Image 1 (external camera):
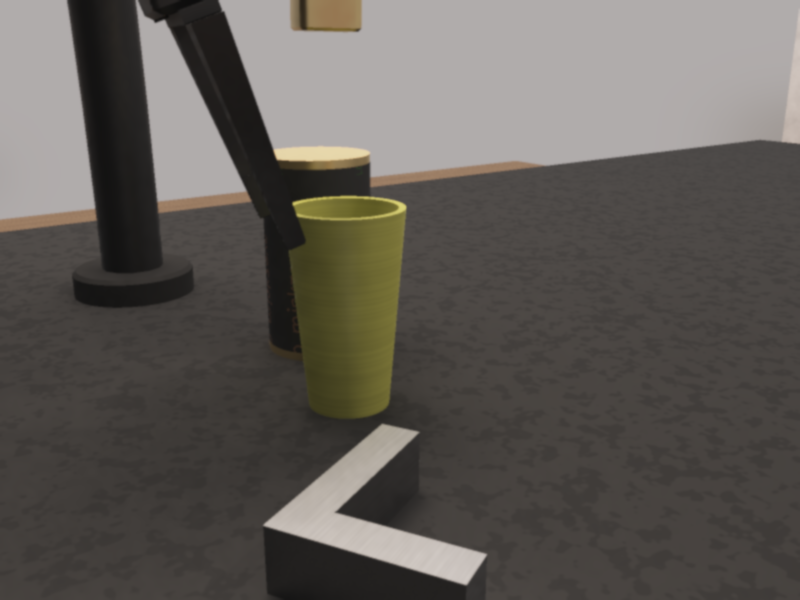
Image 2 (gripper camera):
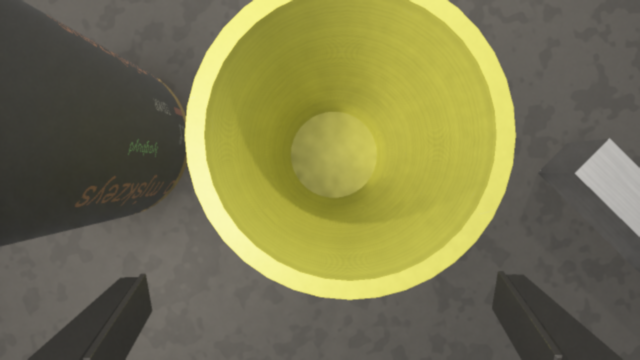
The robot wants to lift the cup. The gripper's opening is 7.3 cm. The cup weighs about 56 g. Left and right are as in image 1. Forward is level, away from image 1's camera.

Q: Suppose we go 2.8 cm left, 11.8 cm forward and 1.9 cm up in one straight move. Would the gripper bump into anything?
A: Yes
